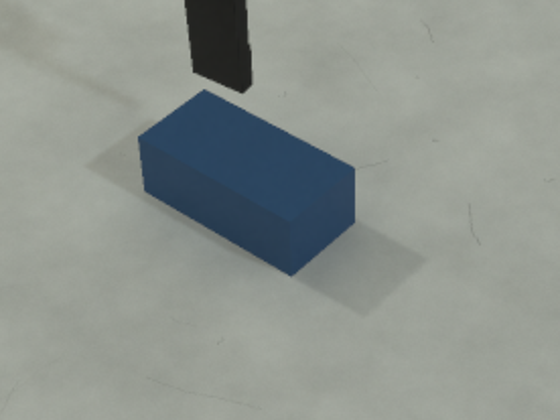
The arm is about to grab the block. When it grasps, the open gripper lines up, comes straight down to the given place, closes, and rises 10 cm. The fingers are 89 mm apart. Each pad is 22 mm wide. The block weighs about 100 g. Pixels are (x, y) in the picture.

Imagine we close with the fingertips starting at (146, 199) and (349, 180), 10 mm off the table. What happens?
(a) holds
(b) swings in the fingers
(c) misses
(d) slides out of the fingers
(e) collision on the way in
a
